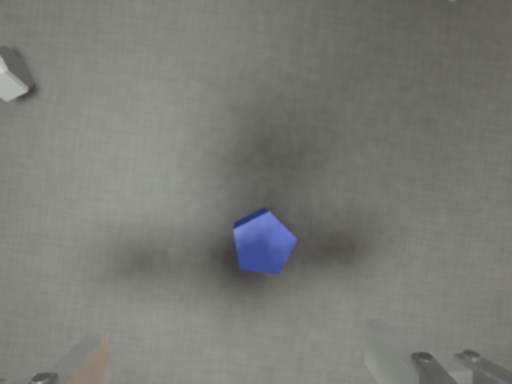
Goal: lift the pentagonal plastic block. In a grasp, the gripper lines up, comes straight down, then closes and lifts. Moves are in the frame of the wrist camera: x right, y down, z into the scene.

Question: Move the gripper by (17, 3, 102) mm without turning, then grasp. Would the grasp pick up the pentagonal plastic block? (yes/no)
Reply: no
